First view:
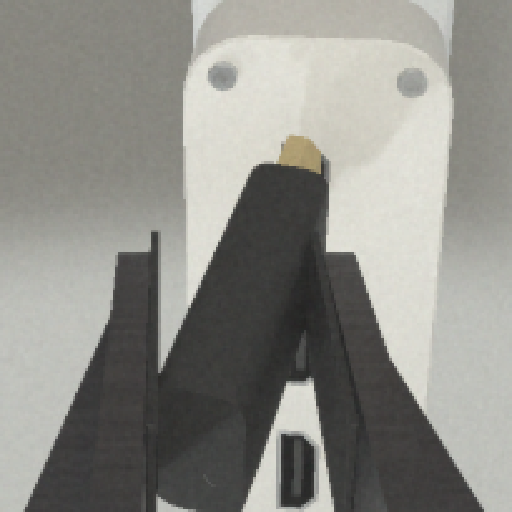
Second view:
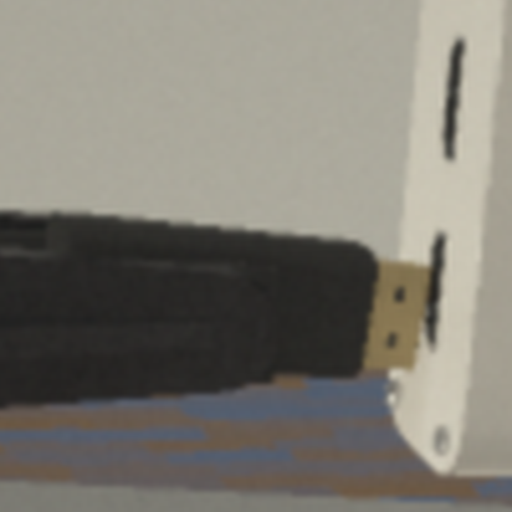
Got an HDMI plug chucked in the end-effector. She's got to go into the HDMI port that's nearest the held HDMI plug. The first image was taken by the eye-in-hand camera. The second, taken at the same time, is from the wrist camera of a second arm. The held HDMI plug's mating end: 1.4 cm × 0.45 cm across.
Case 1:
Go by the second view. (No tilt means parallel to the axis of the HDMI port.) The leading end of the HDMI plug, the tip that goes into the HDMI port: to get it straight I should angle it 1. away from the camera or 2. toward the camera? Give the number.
2

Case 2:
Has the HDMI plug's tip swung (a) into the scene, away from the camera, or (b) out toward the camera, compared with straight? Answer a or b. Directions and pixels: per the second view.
a

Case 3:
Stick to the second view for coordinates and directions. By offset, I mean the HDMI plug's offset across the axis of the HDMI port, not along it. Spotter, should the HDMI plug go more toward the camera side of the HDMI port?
Yes

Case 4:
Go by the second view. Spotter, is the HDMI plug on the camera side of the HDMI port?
No

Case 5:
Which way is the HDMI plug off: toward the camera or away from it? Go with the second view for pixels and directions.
Away from the camera, 0.7 mm.

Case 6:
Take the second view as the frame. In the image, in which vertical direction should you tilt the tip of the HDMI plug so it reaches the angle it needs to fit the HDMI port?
Up

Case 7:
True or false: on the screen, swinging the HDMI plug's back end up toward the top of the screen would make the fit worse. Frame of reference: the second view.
True

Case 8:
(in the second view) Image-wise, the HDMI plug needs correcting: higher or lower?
Higher
